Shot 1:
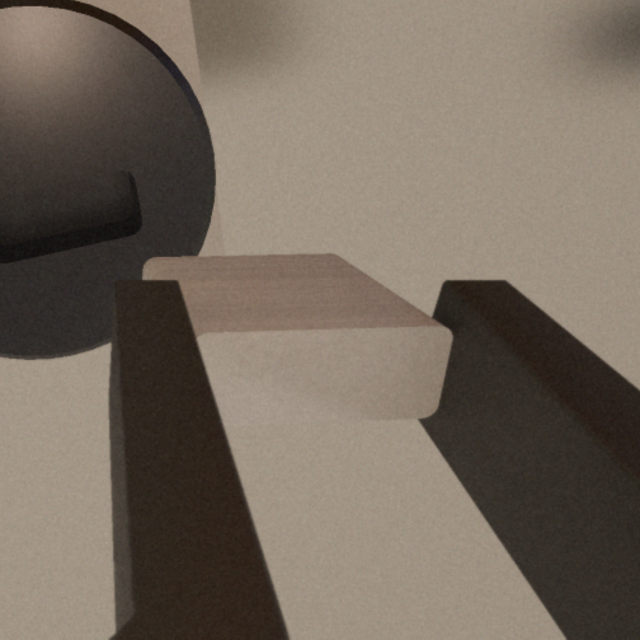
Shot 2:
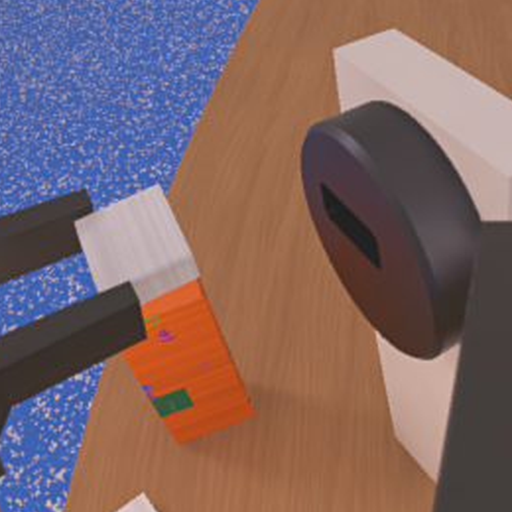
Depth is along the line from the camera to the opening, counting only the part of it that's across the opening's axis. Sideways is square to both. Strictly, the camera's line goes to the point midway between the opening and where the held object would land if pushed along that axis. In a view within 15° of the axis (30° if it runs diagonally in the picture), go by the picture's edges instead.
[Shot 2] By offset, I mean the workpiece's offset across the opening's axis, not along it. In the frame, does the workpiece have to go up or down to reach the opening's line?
It has to go down in the frame.

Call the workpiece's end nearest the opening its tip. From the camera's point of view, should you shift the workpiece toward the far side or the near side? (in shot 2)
The near side

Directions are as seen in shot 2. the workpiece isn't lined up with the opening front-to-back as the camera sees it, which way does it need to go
forward, toward the camera

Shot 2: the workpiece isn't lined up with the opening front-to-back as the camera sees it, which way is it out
back, away from the camera

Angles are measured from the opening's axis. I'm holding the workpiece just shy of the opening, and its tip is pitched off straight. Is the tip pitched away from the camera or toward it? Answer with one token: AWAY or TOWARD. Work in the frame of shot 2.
TOWARD

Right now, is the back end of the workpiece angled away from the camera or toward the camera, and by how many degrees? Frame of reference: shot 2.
Away from the camera, 2 degrees

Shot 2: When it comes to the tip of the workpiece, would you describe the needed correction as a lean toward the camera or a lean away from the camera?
Away

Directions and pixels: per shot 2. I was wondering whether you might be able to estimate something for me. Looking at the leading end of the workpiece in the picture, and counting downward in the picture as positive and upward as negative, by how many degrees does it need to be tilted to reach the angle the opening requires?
-2°

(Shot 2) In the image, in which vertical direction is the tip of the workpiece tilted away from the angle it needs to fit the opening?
Down

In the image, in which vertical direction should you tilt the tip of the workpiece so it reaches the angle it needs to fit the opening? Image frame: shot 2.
Up
